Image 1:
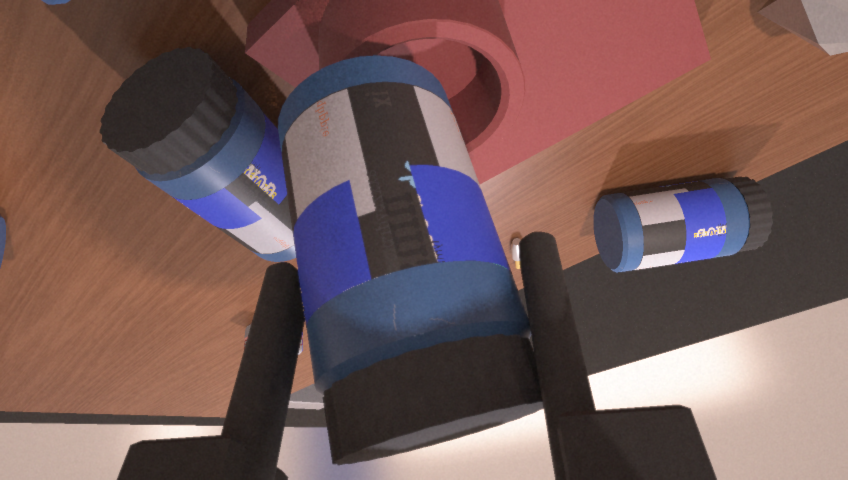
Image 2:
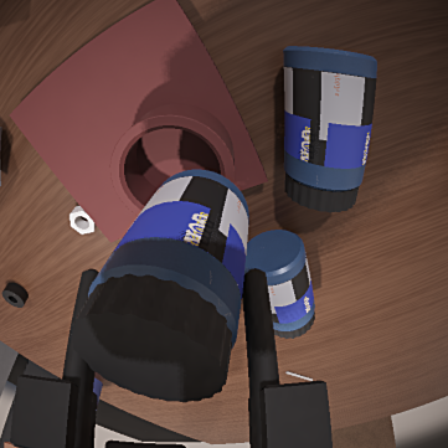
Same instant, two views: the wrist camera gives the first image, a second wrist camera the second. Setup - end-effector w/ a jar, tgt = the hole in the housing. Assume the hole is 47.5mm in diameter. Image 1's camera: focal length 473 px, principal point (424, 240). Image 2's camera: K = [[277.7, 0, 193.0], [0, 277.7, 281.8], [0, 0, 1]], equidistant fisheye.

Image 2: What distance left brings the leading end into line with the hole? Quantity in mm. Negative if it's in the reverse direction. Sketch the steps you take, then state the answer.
Leading end at (200, 213), hole at (170, 176)
Gap along the axis ≈ 10.8 mm
Pushed straight in, it lands at (202, 201)
Its miss has a component of 37.0 px right
Scale that way ≈ 2.07 px/mm
Offset = 37.0 / 2.07 = 17.9 mm
Answer: 17.9
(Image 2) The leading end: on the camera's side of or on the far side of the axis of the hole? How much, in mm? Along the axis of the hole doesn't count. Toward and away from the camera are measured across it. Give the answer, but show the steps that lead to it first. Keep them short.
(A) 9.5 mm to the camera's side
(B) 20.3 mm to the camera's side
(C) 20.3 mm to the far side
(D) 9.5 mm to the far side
Image 2: leading end at (200, 213), hole at (170, 176)
Image 1: leading end at (364, 119), hole at (424, 112)
Let g be the gap along the axis, d the offset away from image 2's camera, and s the offset to the right in image 2
s ≈ 17.9 mm
In image 2 it looks 10.9 mm out along the axis: 0.46 g + 0.88 d - 0.13 s = 10.9
In image 1 it looks -1.1 mm out along the axis: 0.71 g - 0.69 d - 0.12 s = -1.1
Solving: g = 10.7 mm, d = 9.5 mm
Answer: D
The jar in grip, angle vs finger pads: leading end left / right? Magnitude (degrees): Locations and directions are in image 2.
Right, 12 degrees
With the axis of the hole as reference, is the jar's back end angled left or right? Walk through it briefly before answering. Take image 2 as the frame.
Leading end at (200, 213)
50 mm back along its center line: (173, 286)
If it were straight, that would be at (189, 295)
The difference has a component of 17.8 px left
At about 3.03 px/mm, that's 17.8 / 3.03 = 5.9 mm
Its back end leans asin(5.9 / 50) = 7° that way, so its leading end points right
Answer: Left
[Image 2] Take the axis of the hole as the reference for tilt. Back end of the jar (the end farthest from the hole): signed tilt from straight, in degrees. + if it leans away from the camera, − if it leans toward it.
-2°
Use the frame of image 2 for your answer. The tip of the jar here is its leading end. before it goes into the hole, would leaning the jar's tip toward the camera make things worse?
no
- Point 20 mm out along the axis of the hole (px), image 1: (434, 164)
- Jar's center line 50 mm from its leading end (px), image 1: (407, 290)
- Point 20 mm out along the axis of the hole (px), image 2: (162, 197)
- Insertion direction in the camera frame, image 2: [0.10, -0.73, 0.68]
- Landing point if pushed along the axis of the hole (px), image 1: (362, 91)
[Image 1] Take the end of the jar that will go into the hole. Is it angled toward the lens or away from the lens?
Toward the lens
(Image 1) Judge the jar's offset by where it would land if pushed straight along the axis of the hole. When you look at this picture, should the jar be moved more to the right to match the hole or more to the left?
right
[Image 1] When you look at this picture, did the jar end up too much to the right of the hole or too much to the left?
left
